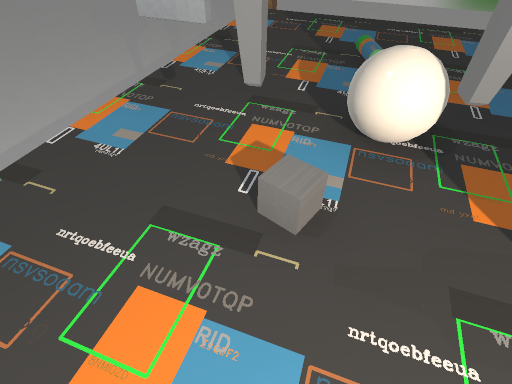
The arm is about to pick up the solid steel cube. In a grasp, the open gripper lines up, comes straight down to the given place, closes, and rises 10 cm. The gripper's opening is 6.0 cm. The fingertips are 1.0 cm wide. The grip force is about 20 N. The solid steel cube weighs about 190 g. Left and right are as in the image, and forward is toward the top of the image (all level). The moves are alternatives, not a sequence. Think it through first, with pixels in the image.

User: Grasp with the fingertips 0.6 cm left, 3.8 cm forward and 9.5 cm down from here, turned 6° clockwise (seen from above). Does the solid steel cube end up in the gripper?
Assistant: Open fingertips: (250, 199) and (345, 220)
Their height above the table: 0.5 cm
Way in: clear.
The fingers overlap it by 2.4 cm from their tips.
Width at the pads: 3.4 cm
Once gripped, the pads press on it about 5° from head-on.
Weight: about 190 g
Center of mass: (291, 193), 0.3 cm horizontally from the middle of where it's gripped
The pads can hold that.
Answer: Yes

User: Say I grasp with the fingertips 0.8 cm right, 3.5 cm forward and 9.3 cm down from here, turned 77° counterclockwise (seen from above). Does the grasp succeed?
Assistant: Open fingertips: (307, 248) and (331, 181)
Their height above the table: 0.7 cm
Way in: clear.
The fingers overlap it by 2.2 cm from their tips.
They meet a corner or a slope.
That's too steep for friction to hold.
Answer: No.

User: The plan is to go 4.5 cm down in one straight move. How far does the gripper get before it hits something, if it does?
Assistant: Path of the gripper's tip: (358, 89) to (331, 194)
Height above the table: 9.9 cm to 5.4 cm
Nothing is in the way.
Answer: All the way

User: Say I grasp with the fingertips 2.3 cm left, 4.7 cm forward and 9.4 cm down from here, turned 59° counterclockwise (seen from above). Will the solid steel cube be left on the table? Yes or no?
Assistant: Open fingertips: (235, 225) and (295, 176)
Their height above the table: 0.5 cm
Way in: clear.
The fingers overlap it by 2.4 cm from their tips.
Width at the pads: 2.9 cm
Once gripped, the pads press on it head-on.
Weight: about 190 g
Center of mass: (291, 193), 1.3 cm horizontally from the middle of where it's gripped
The pads can hold that.
Answer: No

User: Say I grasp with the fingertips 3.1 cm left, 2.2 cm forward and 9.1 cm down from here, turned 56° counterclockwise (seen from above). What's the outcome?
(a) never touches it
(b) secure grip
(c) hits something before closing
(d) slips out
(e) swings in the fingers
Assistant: Open fingertips: (215, 256) and (289, 199)
Their height above the table: 0.8 cm
Way in: a finger hits the solid steel cube at (291, 167).
Answer: c

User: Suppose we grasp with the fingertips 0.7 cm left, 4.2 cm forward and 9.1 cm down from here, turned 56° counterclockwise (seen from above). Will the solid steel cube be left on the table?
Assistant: Open fingertips: (260, 227) and (322, 179)
Their height above the table: 0.8 cm
Way in: clear.
The fingers overlap it by 2.1 cm from their tips.
Width at the pads: 2.9 cm
Once gripped, the pads press on it about 5° from head-on.
Weight: about 190 g
Center of mass: (291, 193), 0.2 cm horizontally from the middle of where it's gripped
The pads can hold that.
Answer: No
